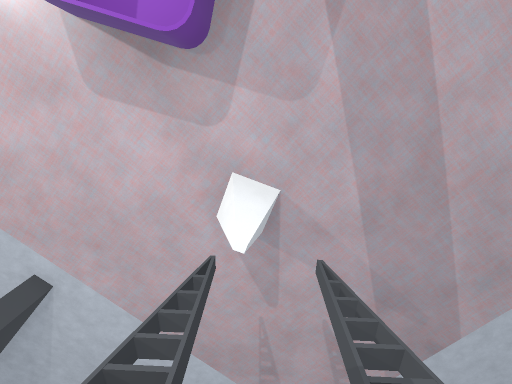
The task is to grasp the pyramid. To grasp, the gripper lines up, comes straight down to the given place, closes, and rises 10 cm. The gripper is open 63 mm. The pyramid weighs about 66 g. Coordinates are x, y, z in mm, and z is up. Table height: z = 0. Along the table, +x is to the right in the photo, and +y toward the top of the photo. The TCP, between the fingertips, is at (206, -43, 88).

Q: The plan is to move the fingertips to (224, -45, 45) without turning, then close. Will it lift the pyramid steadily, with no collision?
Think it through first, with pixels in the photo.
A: Open fingertips: (248, 232) and (327, 235)
Their height above the table: 45 mm
Way in: a finger hits the pyramid at (242, 249).
Answer: No

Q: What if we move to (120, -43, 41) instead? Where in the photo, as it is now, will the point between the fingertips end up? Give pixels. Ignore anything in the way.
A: (160, 227)

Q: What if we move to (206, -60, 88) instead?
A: (265, 286)
